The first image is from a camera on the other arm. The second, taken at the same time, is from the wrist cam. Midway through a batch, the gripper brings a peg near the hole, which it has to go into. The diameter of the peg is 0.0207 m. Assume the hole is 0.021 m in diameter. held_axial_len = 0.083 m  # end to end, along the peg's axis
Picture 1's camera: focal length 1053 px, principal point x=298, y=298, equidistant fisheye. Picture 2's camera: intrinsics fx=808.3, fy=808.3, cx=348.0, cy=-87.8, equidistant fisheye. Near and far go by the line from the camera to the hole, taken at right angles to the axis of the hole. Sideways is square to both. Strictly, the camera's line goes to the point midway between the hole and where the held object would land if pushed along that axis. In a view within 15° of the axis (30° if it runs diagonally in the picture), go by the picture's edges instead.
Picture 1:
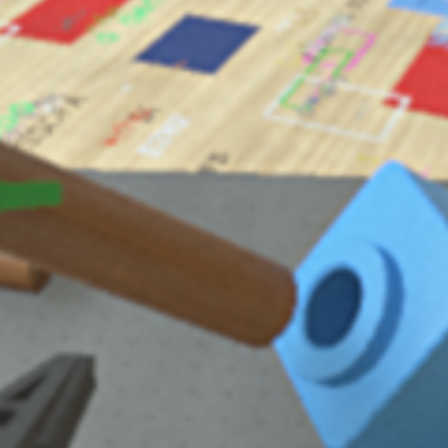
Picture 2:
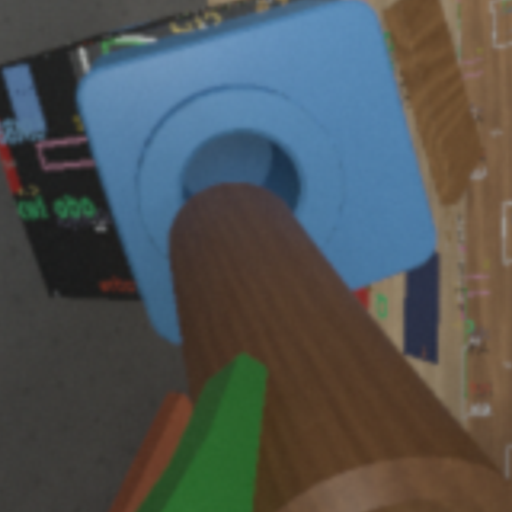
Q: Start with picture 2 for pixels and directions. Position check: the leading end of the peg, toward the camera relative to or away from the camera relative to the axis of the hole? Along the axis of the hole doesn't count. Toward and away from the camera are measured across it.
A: Away

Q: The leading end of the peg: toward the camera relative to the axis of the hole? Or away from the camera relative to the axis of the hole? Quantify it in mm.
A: Away, 2.6 mm
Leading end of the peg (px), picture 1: x=274, y=309
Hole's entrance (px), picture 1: x=329, y=306
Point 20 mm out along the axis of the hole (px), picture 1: x=266, y=279
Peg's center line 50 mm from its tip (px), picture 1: x=91, y=234
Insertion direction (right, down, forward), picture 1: [0.74, 0.31, 0.60]
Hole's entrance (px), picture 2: x=242, y=191
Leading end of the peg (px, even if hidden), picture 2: x=233, y=241
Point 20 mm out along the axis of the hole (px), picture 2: x=260, y=222
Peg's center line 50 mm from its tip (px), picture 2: x=295, y=384
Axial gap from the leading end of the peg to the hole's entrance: 15.4 mm
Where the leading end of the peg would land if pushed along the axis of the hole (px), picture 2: x=222, y=216
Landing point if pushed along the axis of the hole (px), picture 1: x=322, y=328
